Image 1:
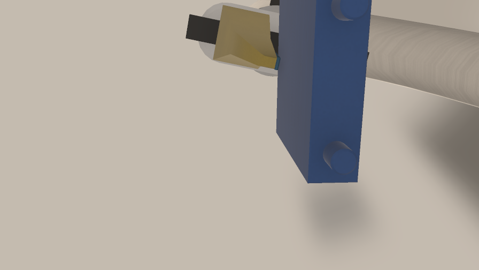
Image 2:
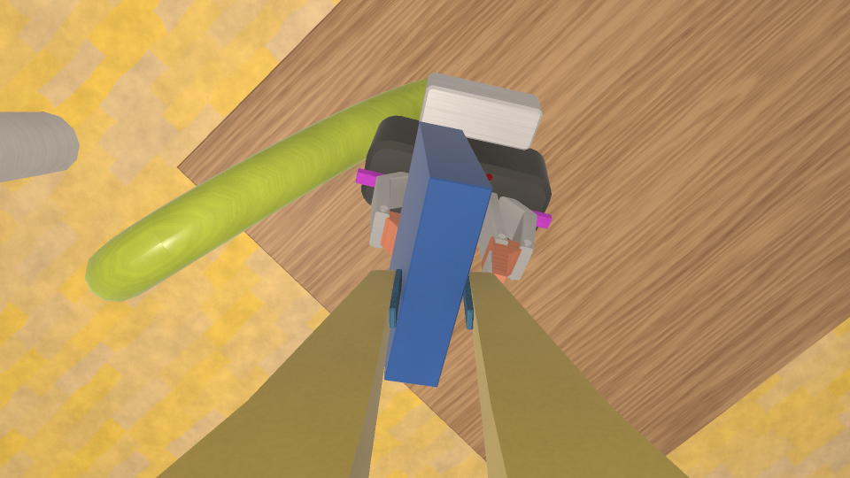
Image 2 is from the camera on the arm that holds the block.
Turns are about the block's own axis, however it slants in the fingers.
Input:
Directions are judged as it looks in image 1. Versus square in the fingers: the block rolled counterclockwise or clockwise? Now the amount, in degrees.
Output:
counterclockwise, 11°
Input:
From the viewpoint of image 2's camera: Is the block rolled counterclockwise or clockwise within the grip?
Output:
clockwise
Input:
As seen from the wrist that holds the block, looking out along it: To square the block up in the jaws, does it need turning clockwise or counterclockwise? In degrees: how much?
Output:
counterclockwise, 11°
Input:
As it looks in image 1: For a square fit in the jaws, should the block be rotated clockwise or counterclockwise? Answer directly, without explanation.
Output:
clockwise
